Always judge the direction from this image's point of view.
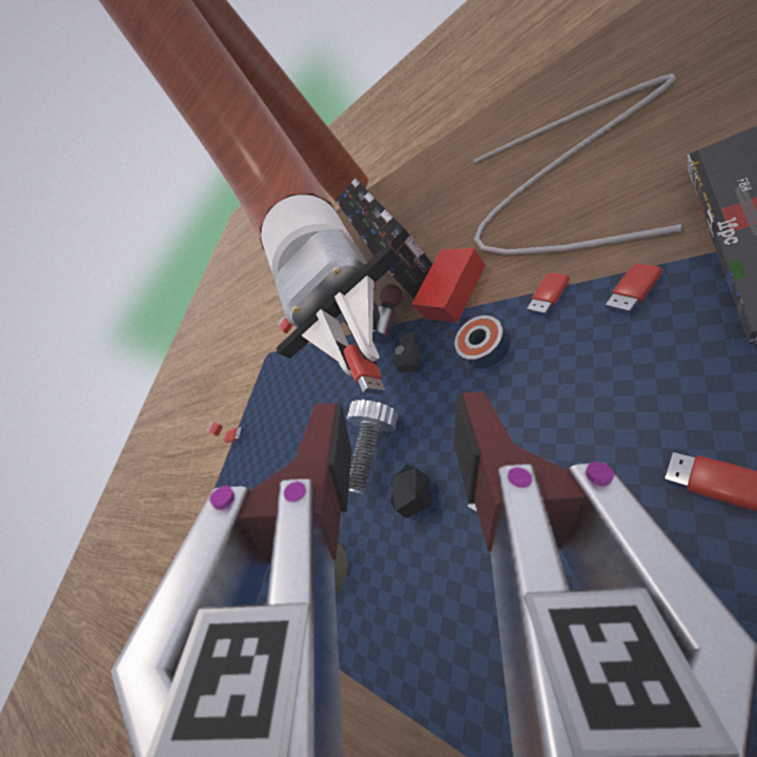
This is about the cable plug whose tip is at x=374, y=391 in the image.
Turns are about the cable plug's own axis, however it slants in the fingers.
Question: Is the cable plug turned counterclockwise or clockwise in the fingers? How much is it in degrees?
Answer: 14 degrees counterclockwise
